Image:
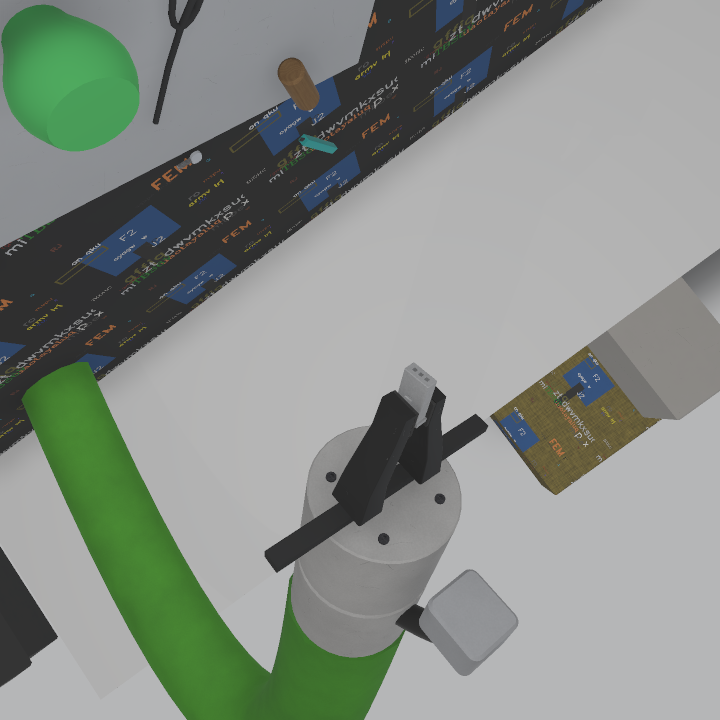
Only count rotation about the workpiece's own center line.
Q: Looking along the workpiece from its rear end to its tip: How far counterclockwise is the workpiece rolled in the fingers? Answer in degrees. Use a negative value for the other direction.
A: -5.3
